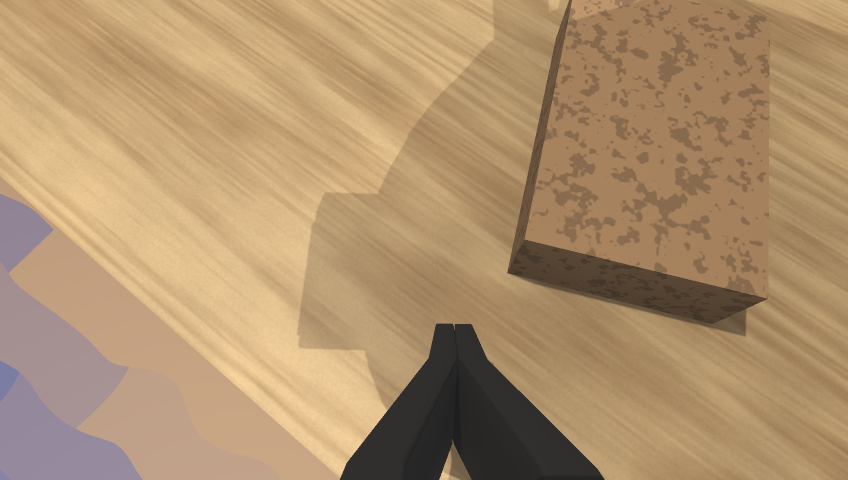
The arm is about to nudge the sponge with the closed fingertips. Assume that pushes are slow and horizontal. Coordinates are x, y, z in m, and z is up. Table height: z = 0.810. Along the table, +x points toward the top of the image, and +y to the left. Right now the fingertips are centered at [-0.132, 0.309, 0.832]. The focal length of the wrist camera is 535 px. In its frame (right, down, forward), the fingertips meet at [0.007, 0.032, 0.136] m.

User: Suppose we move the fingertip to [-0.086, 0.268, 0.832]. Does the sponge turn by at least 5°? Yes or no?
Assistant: No

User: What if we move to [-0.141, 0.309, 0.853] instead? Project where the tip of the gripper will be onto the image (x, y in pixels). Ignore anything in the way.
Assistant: [459, 393]
